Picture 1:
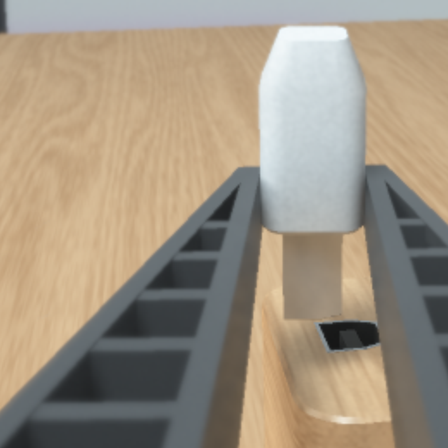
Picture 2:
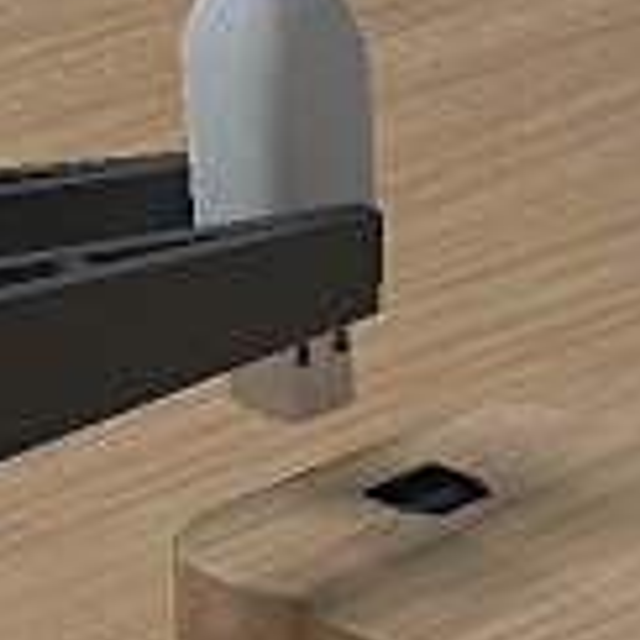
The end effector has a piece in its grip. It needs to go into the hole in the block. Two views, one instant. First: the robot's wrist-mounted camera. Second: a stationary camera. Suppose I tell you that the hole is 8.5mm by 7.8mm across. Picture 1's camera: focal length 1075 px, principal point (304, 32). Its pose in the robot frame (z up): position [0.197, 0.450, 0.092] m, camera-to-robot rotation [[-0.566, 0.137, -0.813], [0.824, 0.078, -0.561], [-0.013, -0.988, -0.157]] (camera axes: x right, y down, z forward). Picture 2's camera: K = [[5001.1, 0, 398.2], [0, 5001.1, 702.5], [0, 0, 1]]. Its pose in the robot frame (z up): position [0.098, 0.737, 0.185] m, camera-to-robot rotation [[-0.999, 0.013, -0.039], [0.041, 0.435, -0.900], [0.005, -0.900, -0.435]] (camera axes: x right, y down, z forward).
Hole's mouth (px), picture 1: (352, 334)
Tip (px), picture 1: (312, 305)
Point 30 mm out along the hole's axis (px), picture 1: (350, 120)
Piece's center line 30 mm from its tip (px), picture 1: (312, 79)
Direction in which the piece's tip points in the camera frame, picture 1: [0.00, 0.97, 0.24]
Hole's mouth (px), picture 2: (430, 491)
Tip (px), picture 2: (298, 400)
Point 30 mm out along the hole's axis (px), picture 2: (434, 129)
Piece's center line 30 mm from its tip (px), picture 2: (273, 39)
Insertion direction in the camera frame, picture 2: [-0.01, 0.90, 0.43]
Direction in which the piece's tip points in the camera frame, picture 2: [0.05, 0.87, 0.49]
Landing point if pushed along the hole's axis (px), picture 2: (299, 496)
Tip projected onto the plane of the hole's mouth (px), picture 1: (313, 365)
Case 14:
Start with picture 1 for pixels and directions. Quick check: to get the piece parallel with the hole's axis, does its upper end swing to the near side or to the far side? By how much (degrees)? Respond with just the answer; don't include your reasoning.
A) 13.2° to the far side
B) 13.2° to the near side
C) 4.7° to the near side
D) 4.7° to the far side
D
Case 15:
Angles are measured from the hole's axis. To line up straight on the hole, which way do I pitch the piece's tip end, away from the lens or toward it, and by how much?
Toward the lens, 4.7°
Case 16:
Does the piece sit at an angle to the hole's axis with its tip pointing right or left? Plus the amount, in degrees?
Left, 0.8°
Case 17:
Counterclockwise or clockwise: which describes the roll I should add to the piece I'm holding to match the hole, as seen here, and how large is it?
Counterclockwise, 10.1°.
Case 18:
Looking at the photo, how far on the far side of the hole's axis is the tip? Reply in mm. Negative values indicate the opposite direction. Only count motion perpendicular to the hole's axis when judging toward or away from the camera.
-9.0
